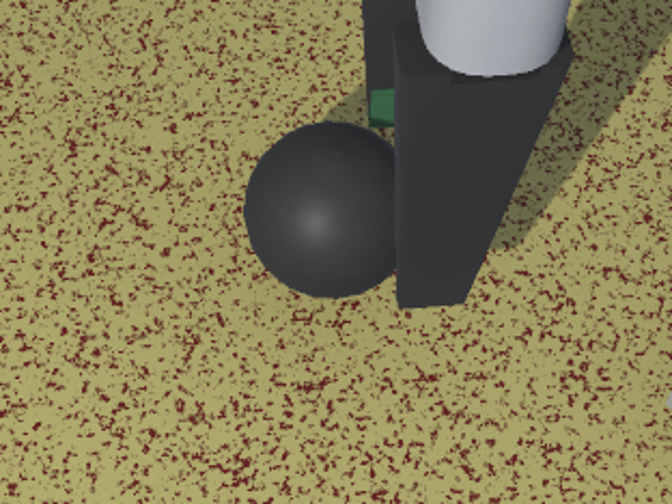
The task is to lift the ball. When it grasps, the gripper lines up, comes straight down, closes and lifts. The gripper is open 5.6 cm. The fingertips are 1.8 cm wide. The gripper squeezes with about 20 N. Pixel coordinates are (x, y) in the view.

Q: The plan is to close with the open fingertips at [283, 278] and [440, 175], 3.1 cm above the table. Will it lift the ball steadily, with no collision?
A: Yes.
